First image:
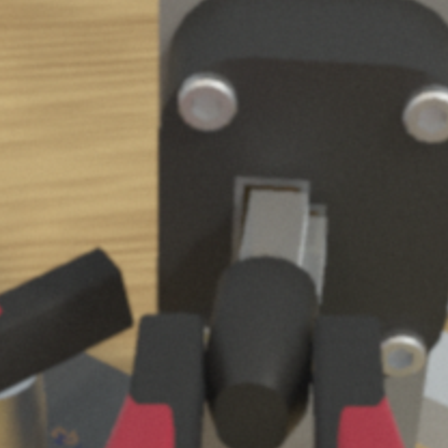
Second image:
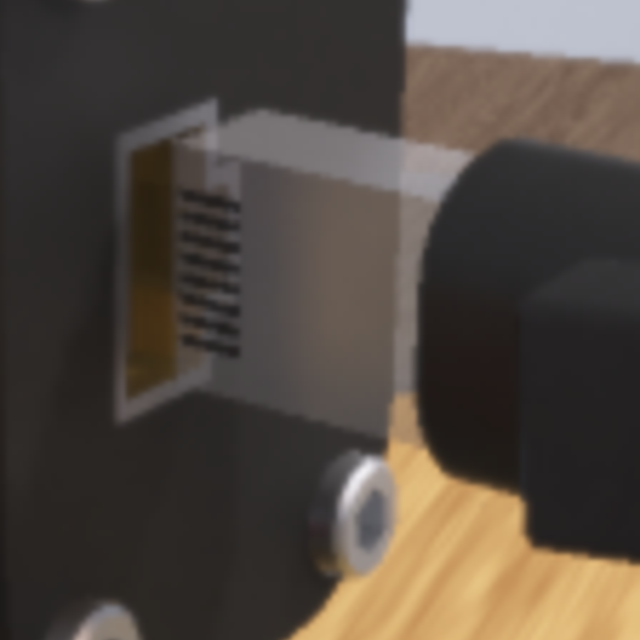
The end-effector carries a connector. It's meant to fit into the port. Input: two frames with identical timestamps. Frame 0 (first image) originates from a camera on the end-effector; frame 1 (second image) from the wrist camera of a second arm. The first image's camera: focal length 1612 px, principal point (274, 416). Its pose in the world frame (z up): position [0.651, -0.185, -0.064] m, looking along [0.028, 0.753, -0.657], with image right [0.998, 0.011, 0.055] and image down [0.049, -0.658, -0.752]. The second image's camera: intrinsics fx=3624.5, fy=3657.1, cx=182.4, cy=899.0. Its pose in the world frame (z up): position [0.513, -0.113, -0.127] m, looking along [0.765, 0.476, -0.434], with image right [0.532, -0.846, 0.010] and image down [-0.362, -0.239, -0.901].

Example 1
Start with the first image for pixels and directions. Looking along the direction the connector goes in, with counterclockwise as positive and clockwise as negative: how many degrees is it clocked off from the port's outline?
3°
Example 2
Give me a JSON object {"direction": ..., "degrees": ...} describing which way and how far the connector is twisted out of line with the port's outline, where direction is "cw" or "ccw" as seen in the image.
{"direction": "ccw", "degrees": 3}
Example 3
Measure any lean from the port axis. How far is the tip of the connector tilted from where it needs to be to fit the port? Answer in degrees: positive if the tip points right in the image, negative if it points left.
+5°
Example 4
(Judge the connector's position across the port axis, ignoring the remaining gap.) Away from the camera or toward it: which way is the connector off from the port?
toward
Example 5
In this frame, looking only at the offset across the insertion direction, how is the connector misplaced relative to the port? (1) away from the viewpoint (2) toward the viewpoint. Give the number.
2
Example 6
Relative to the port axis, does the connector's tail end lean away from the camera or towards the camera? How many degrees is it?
Away, 1°
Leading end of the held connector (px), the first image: (279, 231)
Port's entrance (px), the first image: (269, 227)
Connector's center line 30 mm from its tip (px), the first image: (254, 396)
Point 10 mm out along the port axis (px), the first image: (268, 276)
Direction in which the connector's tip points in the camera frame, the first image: [0.09, -0.67, 0.74]
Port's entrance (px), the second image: (165, 261)
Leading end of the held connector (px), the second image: (212, 245)
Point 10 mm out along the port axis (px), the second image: (348, 295)
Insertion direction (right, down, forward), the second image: [-0.85, -0.24, 0.48]
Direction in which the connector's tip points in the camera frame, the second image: [-0.80, -0.28, 0.53]
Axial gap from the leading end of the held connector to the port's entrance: 1.9 mm
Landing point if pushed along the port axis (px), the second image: (179, 239)
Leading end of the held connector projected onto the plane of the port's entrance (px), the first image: (279, 222)
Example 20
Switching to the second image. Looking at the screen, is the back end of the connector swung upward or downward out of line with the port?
downward
